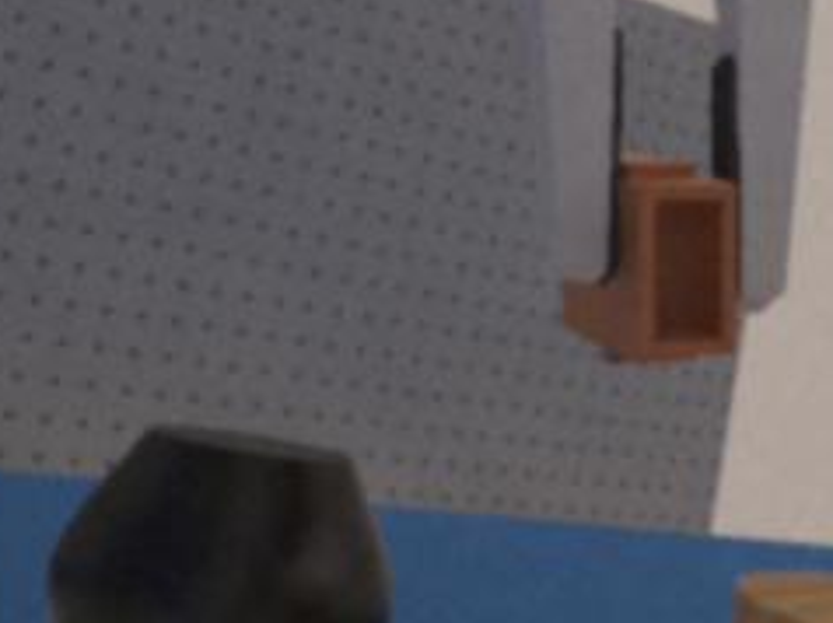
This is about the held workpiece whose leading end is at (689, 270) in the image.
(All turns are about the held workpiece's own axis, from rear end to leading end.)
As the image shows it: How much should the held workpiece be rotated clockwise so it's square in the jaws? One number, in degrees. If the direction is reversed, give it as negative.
12.1
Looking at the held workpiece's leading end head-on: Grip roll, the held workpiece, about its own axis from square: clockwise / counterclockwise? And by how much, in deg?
Counterclockwise, 12.1 degrees
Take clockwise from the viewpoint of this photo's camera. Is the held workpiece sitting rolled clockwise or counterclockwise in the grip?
Counterclockwise
